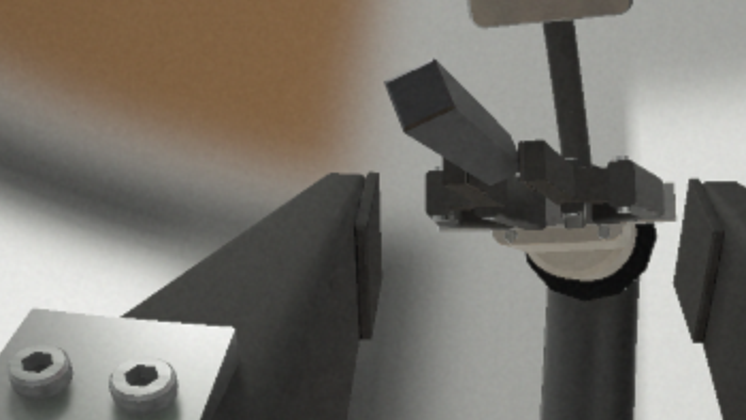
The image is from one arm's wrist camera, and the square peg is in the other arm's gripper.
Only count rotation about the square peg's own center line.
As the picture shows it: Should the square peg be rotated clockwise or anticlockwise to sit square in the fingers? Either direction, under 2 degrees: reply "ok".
clockwise
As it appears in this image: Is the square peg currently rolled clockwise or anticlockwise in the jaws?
anticlockwise
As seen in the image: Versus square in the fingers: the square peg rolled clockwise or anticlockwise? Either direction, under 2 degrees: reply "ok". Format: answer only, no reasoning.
anticlockwise
